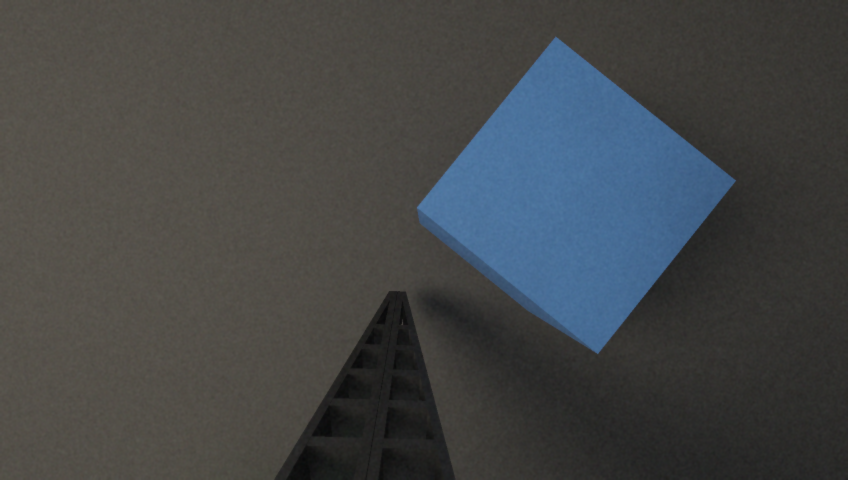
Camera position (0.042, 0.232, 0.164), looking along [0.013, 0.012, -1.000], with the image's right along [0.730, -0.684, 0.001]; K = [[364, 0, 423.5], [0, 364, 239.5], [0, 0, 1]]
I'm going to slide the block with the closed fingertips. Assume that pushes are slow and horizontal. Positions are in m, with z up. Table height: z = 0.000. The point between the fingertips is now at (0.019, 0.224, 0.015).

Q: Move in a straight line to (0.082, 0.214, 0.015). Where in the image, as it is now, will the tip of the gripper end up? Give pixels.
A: (526, 212)

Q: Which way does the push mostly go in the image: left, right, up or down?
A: right

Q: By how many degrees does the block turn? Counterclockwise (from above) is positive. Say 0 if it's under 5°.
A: 0

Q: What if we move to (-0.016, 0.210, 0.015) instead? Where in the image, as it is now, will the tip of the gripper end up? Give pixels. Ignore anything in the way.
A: (356, 385)

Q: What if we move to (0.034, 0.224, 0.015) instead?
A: (423, 275)

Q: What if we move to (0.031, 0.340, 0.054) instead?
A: (156, 14)

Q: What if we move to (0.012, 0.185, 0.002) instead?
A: (447, 372)

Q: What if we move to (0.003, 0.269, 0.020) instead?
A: (287, 246)
